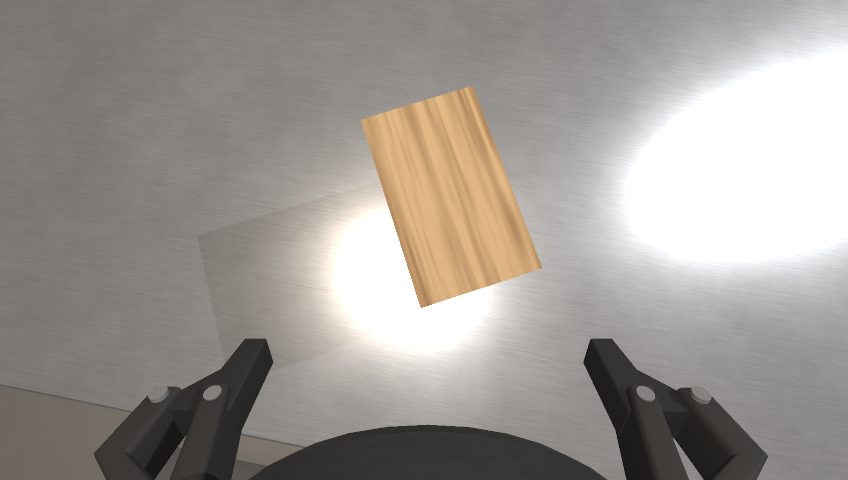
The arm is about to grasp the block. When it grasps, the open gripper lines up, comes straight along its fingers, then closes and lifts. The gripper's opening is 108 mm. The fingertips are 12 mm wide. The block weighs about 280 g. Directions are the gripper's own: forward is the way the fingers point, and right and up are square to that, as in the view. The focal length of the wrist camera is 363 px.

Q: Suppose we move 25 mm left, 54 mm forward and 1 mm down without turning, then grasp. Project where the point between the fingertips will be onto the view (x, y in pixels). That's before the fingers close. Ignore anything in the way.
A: (374, 264)

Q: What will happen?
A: A finger hits the block on the way in.
